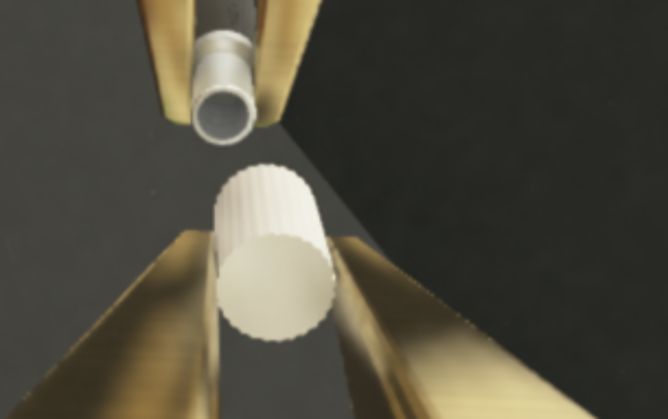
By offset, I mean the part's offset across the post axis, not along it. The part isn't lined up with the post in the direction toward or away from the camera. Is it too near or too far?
Too far

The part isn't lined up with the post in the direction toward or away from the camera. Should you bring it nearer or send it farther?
Nearer

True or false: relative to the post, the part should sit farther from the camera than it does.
False

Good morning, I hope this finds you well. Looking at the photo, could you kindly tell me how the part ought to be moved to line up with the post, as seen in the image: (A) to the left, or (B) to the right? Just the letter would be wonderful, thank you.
A

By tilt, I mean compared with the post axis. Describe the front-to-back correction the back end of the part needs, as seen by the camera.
Leaning away from the camera

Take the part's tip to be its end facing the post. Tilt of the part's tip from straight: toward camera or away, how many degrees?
Away, 6°
